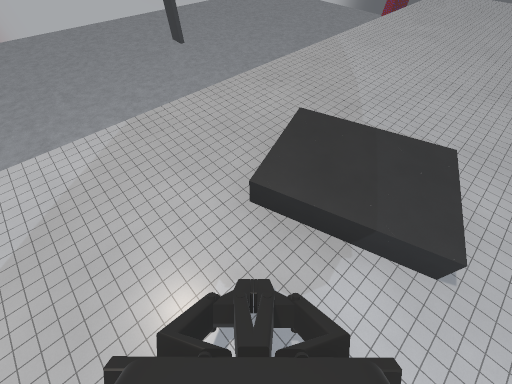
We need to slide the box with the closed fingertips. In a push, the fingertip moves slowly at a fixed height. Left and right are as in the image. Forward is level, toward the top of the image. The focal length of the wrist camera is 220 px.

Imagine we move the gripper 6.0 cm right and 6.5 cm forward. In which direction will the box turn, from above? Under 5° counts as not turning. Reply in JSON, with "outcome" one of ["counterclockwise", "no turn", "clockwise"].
{"outcome": "no turn"}
